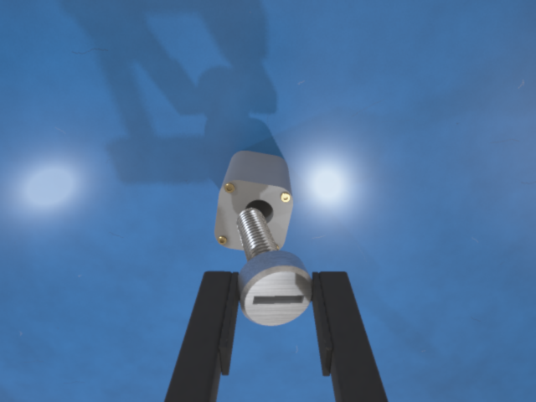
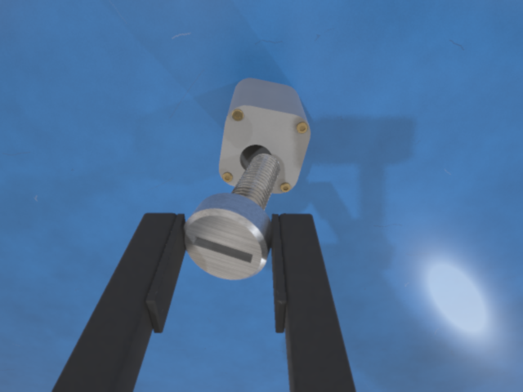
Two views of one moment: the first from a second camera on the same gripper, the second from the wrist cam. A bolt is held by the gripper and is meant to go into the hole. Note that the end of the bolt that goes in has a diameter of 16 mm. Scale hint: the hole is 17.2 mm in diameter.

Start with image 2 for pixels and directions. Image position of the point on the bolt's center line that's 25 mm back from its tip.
[252, 191]

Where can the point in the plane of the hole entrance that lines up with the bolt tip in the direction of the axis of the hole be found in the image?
[265, 159]

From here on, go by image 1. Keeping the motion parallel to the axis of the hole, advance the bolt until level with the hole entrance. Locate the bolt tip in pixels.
[250, 212]

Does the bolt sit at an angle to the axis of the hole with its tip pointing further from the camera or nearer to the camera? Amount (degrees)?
0°

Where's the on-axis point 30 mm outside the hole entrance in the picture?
[257, 239]

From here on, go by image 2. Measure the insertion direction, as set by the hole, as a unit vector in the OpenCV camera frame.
[0.00, -0.53, 0.85]

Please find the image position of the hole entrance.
[256, 159]

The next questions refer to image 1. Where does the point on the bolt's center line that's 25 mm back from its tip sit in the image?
[258, 243]

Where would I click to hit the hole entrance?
[259, 212]

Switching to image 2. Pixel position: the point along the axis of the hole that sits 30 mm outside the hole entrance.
[254, 189]

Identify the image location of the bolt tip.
[265, 167]

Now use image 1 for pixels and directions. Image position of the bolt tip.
[249, 219]

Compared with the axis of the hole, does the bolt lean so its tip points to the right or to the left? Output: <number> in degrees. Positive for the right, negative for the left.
-13

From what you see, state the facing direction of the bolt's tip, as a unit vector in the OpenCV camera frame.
[-0.22, -0.43, 0.87]

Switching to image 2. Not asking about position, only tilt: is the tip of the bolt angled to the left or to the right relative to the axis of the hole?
right

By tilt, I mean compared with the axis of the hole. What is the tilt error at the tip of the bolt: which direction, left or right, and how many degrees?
Right, 13°
